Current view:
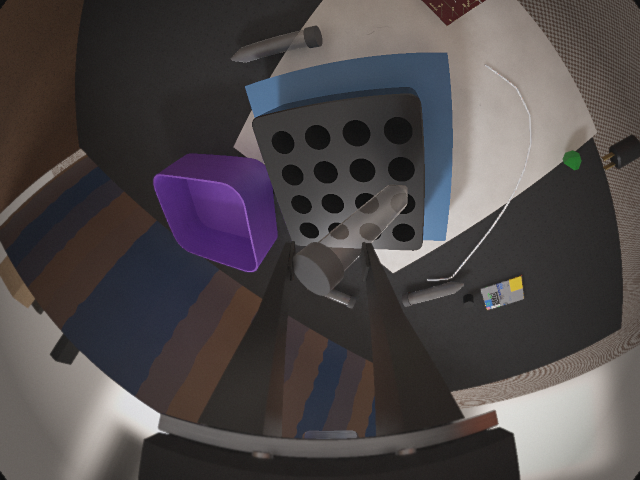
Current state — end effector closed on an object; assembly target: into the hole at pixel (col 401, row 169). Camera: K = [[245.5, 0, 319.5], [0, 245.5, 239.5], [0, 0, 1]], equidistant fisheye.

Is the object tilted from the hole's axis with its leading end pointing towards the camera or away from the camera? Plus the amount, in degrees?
away, 3°

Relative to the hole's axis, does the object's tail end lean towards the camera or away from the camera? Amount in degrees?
towards, 3°
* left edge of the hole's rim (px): [387, 168]

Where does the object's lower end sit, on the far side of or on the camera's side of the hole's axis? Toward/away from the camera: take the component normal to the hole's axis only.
far side
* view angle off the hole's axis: 24°
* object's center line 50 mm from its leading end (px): [368, 222]

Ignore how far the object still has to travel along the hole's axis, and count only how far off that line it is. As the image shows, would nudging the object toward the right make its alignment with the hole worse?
Yes

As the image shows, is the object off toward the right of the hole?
Yes
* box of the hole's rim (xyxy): [387, 157, 414, 181]
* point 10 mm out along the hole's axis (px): [401, 175]
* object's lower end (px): [404, 188]
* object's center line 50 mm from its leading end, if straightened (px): [401, 233]
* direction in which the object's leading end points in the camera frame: [0.64, -0.52, 0.57]
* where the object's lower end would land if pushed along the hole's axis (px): [404, 184]
